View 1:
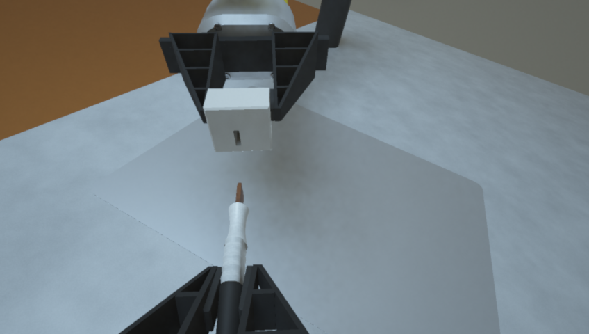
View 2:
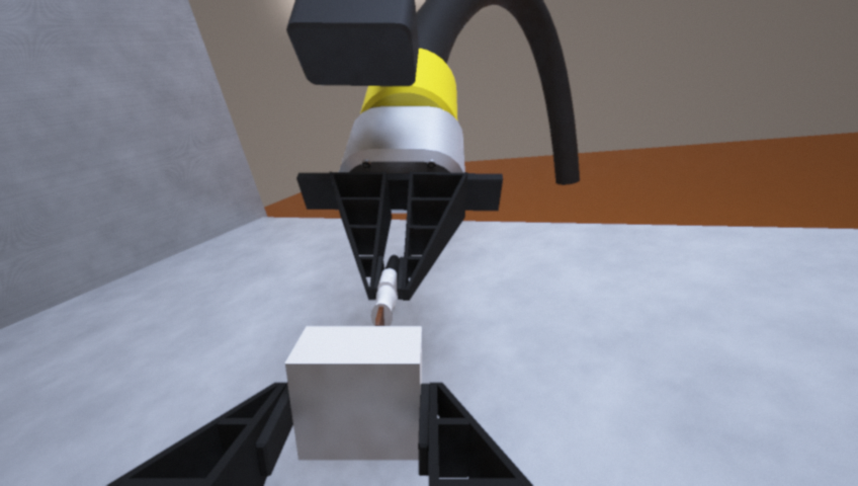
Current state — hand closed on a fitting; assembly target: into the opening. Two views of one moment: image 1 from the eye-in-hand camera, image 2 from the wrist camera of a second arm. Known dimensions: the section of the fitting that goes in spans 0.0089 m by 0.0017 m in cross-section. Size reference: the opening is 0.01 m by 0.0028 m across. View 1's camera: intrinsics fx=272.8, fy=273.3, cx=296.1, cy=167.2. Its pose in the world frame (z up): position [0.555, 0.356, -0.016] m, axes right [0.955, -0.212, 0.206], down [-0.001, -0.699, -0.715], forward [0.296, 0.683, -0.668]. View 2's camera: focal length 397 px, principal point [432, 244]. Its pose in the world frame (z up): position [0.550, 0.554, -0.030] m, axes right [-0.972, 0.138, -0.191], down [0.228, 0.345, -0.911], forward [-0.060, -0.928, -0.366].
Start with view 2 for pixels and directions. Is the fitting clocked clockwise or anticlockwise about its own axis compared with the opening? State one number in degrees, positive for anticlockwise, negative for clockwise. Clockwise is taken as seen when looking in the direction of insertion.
0

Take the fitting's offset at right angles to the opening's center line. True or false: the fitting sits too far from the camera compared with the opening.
True

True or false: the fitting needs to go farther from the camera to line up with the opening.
False
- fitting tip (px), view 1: [240, 187]
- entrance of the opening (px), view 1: [237, 138]
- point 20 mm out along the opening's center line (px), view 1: [234, 168]
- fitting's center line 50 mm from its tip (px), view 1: [230, 316]
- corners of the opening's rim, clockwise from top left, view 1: [233, 130], [239, 130], [241, 145], [236, 145]
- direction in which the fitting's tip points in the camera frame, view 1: [-0.07, -0.73, 0.68]
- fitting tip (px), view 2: [377, 333]
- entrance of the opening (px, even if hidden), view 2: [375, 382]
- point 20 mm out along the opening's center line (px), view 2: [383, 341]
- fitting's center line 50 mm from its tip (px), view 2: [391, 276]
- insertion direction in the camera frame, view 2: [0.00, 0.32, -0.95]
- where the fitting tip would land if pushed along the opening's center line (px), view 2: [363, 390]
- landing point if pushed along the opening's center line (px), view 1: [244, 142]
